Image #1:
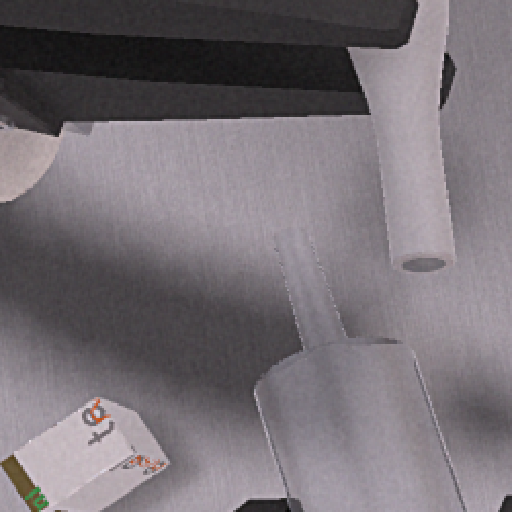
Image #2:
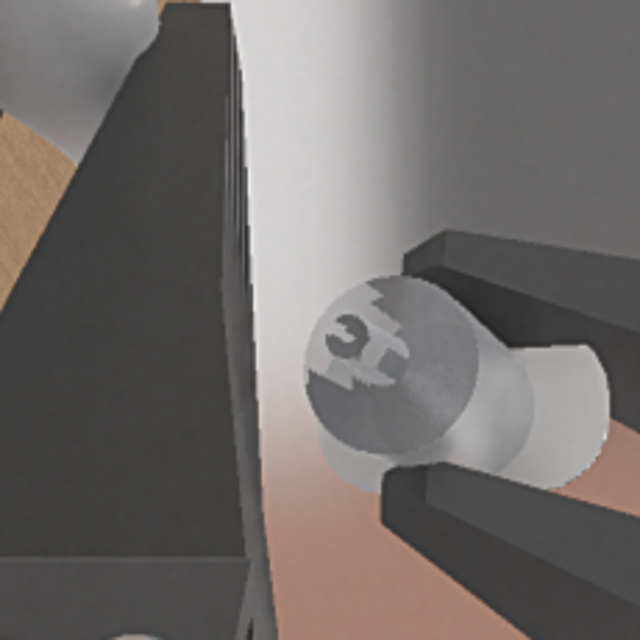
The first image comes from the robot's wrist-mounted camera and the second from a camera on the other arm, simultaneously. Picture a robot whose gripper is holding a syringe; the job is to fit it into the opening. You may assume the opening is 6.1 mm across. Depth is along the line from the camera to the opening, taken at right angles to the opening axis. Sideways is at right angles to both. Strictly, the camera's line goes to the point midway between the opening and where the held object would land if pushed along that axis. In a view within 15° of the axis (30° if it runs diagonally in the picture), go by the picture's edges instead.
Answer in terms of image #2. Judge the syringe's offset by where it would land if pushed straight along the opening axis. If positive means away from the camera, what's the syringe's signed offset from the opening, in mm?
-19.3 mm

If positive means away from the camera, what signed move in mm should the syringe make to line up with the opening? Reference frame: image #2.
+19.3 mm

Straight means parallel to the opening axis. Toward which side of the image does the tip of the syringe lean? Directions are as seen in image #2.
Left

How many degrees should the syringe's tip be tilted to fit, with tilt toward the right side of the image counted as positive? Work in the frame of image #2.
10.5°

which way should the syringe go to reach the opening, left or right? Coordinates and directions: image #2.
left

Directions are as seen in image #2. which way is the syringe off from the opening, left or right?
right

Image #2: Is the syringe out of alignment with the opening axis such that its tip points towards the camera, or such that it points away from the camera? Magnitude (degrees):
towards, 8.7°

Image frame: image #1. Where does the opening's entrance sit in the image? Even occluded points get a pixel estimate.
(424, 265)

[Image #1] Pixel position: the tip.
(291, 236)

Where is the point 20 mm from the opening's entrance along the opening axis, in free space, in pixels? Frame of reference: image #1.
(441, 402)

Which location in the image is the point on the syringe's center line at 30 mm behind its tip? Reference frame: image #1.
(360, 449)

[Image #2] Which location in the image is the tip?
(346, 336)

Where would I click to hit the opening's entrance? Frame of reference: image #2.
(166, 228)

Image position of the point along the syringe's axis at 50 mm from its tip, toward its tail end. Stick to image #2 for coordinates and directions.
(443, 397)

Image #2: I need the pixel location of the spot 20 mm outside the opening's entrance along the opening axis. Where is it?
(206, 303)

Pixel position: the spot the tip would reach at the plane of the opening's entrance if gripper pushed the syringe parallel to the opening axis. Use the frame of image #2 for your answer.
(346, 334)

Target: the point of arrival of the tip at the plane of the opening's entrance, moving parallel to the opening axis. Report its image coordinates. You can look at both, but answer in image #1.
(290, 231)
